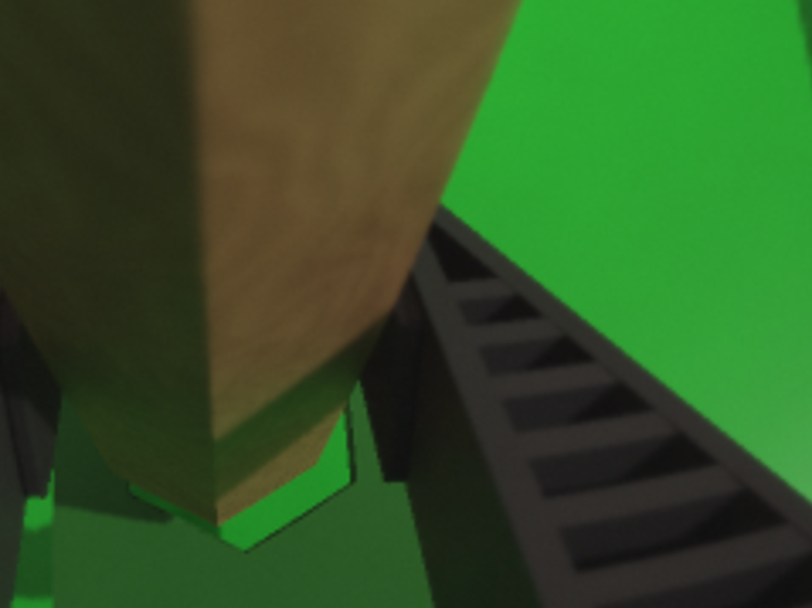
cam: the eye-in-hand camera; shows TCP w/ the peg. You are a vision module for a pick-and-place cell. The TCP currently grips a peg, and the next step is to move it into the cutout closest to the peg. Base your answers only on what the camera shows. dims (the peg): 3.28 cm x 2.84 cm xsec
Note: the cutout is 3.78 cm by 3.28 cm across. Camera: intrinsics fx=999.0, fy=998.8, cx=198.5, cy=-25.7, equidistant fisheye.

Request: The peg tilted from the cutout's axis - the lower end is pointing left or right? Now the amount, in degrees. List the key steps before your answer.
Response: Lower end at [212, 414]
50 mm back along its center line: [207, 300]
If it were straight, that would be at [206, 299]
The difference has a component of 0.2 px right
At about 10.42 px/mm, that's 0.2 / 10.42 = 0.0 mm
Its back end leans asin(0.0 / 50) = 0° that way
Answer: 0°
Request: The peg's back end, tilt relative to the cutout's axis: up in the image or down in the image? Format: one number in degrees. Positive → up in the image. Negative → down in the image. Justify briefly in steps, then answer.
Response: Lower end at [212, 414]
50 mm back along its center line: [207, 300]
If it were straight, that would be at [206, 299]
The difference has a component of 0.1 px down in the image
At about 9.64 px/mm, that's 0.1 / 9.64 = 0.0 mm
Its back end leans asin(0.0 / 50) = 0° that way
Answer: 0
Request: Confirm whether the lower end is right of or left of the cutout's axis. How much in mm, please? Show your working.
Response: Lower end at [212, 414], cutout at [238, 427]
Gap along the axis ≈ 8.6 mm
Pushed straight in, it lands at [212, 427]
Its miss has a component of 25.5 px left
Scale that way ≈ 6.71 px/mm
Offset = 25.5 / 6.71 = 3.8 mm
Answer: Left, 3.8 mm
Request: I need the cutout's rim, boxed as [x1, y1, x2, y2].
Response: [128, 317, 351, 542]
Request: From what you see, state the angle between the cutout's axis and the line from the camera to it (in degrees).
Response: 12°
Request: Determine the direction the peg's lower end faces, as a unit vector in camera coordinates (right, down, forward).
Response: [0.02, 0.62, 0.79]
